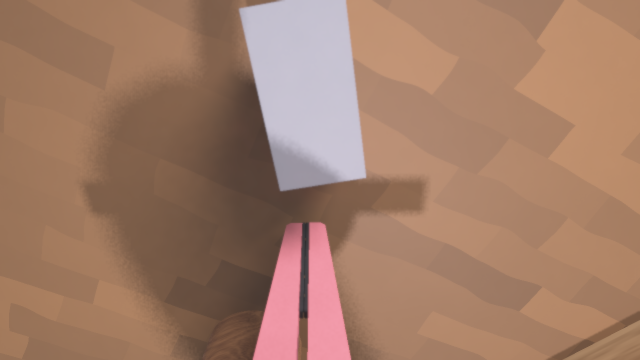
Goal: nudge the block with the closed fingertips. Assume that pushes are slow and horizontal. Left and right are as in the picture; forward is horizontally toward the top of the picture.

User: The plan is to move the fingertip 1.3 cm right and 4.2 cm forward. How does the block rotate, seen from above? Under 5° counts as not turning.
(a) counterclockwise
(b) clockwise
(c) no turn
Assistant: a
